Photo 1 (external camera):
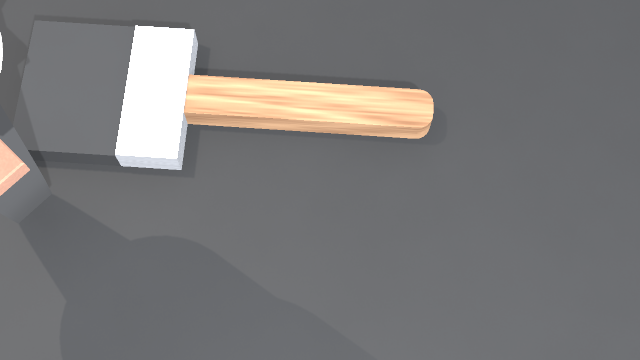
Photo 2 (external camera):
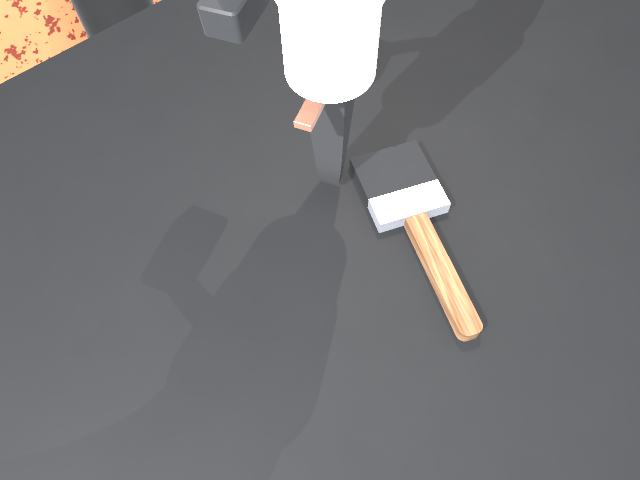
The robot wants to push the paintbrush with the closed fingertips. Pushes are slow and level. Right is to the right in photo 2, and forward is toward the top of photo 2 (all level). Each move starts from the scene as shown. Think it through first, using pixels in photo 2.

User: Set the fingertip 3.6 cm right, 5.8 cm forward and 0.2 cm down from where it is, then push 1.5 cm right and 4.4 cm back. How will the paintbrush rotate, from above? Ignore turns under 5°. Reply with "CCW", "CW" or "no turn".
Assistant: Center of mass: (412, 213)
Path: (369, 126) to (388, 166)
The line of the push goes through the center of mass.
That leaves almost no lever to turn it.
Answer: no turn

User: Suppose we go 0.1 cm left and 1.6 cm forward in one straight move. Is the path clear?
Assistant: Path of the gripper's tip: (330, 178) to (329, 163)
Height above the table: 0.7 cm to 0.7 cm
Nothing is in the way.
Answer: Yes.

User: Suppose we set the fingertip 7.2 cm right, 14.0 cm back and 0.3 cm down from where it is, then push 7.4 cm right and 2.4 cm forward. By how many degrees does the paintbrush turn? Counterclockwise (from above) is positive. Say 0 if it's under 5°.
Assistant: Center of mass: (412, 213)
Path: (431, 338) to (527, 306)
Looking along the push, its line passes 10.2 cm right of the center of mass.
Pushing on the right turns it counterclockwise.
Answer: 26

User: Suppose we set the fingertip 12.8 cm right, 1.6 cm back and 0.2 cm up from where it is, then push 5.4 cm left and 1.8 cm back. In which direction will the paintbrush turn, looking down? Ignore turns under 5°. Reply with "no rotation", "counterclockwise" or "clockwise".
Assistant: Center of mass: (412, 213)
Path: (485, 192) to (422, 210)
Looking along the push, its line passes 0.1 cm left of the center of mass.
That leaves almost no lever to turn it.
Answer: no rotation

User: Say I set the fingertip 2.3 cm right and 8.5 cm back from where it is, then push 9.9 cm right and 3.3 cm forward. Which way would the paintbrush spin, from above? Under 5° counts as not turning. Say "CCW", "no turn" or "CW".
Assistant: Center of mass: (412, 213)
Path: (361, 268) to (483, 230)
Looking along the push, its line passes 3.3 cm right of the center of mass.
Pushing on the right turns it counterclockwise.
Answer: CCW

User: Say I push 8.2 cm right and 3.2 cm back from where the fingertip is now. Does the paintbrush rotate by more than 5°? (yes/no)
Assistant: Center of mass: (412, 213)
Path: (330, 178) to (430, 210)
Looking along the push, its line passes 0.8 cm left of the center of mass.
Pushing on the left turns it clockwise.
Answer: yes

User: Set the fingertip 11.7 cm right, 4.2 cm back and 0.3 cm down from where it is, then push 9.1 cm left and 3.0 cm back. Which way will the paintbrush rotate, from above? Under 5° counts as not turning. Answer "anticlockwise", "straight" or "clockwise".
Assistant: Center of mass: (412, 213)
Path: (475, 221) to (364, 255)
Looking along the push, its line passes 2.2 cm left of the center of mass.
Pushing on the left turns it clockwise.
Answer: clockwise

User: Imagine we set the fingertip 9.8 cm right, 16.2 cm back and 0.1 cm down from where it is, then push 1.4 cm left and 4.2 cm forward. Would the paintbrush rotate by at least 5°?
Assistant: Center of mass: (412, 213)
Path: (472, 366) to (445, 310)
Looking along the push, its line passes 1.0 cm left of the center of mass.
The fingertip meets that side 45° from head-on, so it slides along it, and the force ends up near the center of mass.
Answer: No
